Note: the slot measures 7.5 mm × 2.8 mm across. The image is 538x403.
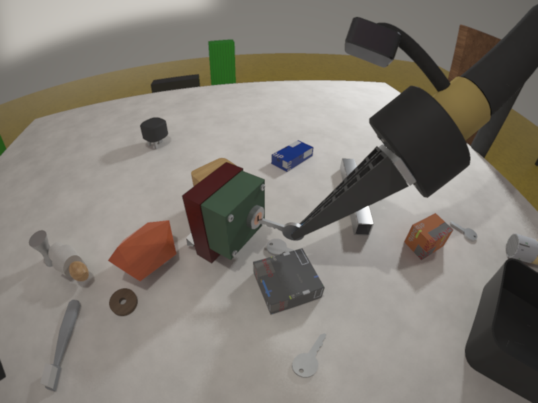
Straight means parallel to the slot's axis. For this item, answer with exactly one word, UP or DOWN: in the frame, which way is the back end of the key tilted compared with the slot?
UP
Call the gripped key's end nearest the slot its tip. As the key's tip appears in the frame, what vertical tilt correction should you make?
Tip tilted up
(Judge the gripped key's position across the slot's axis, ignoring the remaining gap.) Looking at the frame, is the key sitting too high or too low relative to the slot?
Too low
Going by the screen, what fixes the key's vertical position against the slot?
Bring it higher
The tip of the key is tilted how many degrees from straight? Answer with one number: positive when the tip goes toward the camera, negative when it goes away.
+20°
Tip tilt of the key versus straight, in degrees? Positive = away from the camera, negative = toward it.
-20°
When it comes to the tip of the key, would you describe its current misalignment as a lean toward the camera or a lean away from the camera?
Toward
